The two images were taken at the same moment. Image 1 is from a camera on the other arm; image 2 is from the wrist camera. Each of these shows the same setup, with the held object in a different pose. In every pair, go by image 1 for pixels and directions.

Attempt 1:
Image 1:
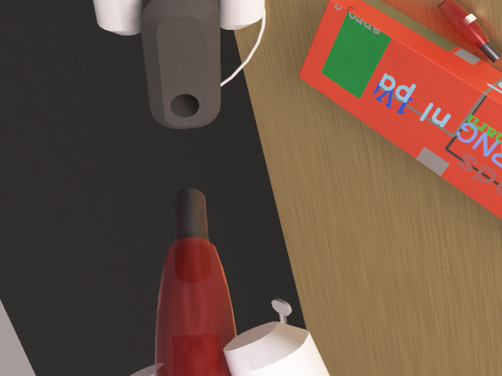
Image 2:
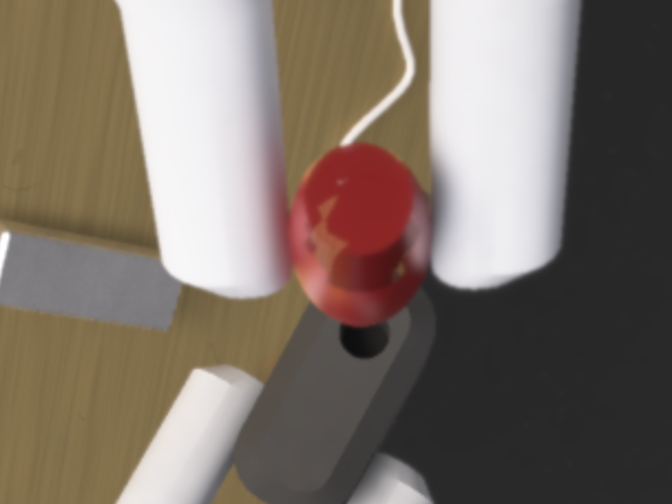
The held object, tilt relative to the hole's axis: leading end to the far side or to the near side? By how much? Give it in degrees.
0 degrees
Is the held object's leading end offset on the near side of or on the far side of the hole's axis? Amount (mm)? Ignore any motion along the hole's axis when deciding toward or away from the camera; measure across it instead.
0.0 mm
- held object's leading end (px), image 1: (189, 199)
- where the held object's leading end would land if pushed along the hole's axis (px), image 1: (184, 105)
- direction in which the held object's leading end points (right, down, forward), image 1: [-0.03, -0.69, 0.72]

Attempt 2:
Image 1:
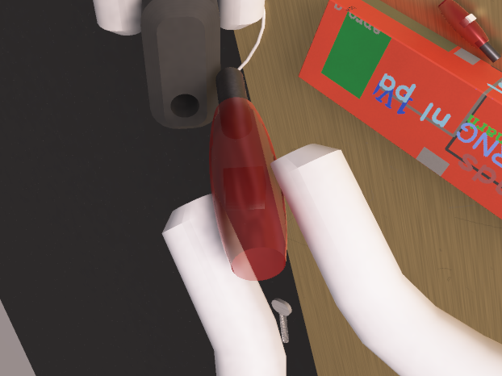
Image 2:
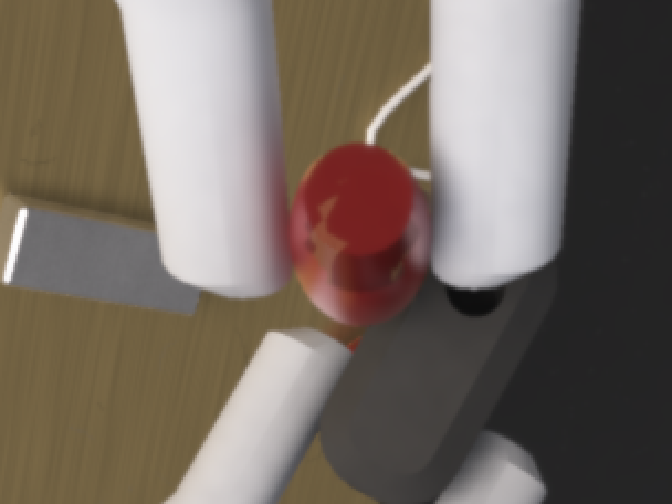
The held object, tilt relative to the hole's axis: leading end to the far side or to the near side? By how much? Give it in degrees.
0 degrees
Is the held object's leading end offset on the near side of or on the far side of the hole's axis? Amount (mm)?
near side, 4.8 mm
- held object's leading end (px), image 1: (229, 78)
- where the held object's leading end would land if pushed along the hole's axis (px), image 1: (229, 76)
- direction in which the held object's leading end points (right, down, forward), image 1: [-0.03, -0.69, 0.72]

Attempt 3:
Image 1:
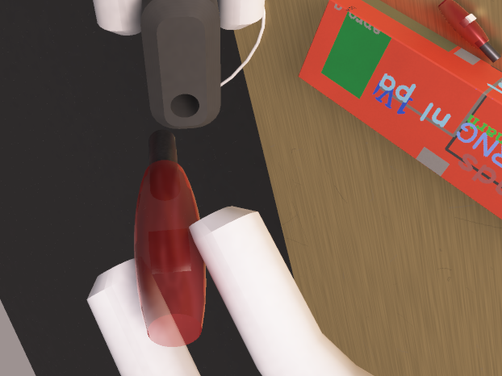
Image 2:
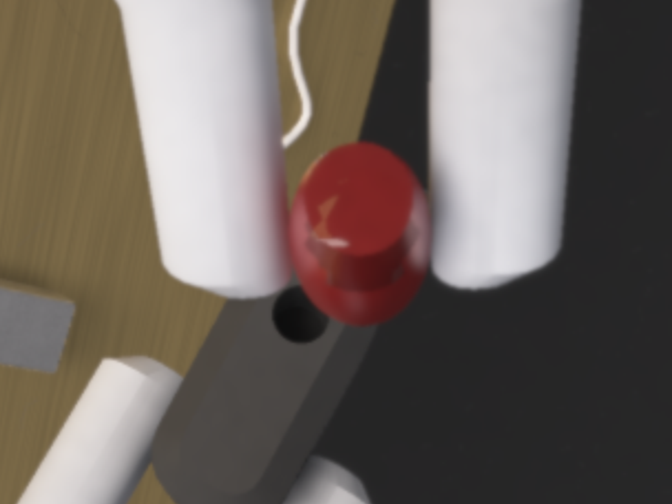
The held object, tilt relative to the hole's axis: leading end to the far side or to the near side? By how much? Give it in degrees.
far side, 5 degrees
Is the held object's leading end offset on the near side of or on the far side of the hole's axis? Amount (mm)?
far side, 2.7 mm
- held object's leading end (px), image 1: (162, 140)
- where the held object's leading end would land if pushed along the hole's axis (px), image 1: (162, 119)
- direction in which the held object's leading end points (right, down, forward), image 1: [-0.07, -0.63, 0.78]

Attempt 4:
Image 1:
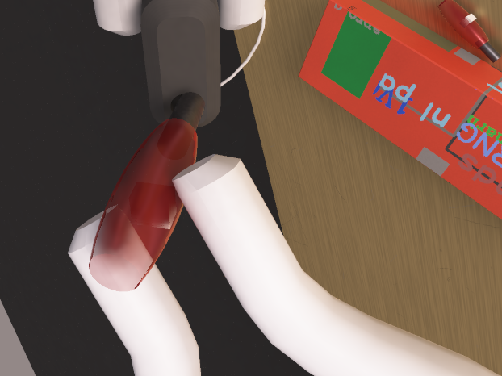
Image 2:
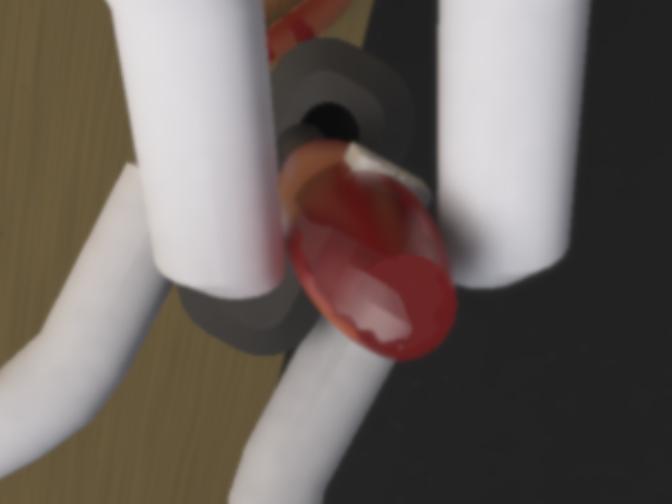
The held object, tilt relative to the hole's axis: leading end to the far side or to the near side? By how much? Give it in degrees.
far side, 6 degrees
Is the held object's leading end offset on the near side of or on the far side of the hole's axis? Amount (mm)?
near side, 2.1 mm
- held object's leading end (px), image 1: (192, 103)
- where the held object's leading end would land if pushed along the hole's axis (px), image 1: (191, 94)
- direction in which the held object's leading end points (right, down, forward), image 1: [0.24, -0.61, 0.75]
